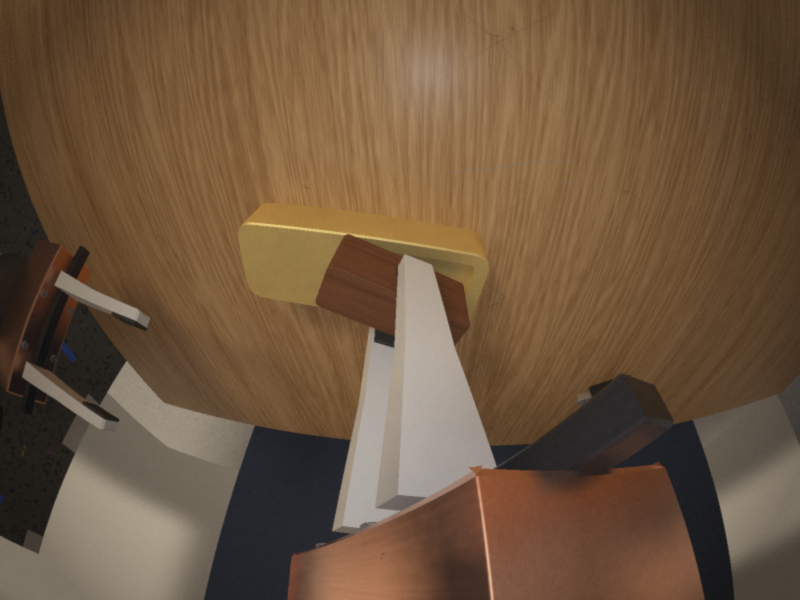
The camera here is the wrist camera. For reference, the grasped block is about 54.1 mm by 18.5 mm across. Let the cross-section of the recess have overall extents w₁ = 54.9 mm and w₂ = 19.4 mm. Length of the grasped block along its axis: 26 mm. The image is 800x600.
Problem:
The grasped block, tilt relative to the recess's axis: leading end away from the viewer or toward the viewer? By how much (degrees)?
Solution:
5° away
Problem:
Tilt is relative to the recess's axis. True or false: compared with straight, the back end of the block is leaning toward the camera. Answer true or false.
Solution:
true
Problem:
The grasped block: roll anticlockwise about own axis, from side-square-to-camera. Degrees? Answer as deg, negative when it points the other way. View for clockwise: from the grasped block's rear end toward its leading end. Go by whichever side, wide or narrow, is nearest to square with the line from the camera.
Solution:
-17
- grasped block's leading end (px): (398, 275)
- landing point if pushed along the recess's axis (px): (399, 266)
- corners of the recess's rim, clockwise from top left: (348, 245), (475, 266), (464, 299), (347, 281)
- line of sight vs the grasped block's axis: 32°
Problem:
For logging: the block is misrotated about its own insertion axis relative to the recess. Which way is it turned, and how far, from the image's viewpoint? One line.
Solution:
clockwise 17 degrees
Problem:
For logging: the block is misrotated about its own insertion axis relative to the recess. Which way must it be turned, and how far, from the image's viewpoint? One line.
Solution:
counterclockwise 17 degrees
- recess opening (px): (409, 273)
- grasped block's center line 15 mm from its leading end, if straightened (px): (394, 299)
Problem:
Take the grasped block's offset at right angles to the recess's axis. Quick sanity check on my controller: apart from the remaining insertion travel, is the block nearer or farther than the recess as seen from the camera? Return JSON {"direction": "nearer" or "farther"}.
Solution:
{"direction": "nearer"}
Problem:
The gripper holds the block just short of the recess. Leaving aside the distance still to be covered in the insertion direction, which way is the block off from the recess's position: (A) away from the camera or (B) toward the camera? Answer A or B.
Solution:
B
